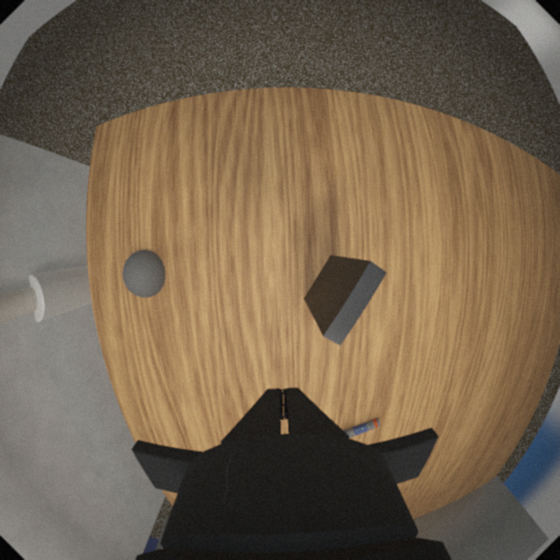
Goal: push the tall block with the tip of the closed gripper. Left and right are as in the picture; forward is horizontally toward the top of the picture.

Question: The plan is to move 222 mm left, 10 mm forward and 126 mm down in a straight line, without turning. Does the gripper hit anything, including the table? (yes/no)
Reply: no
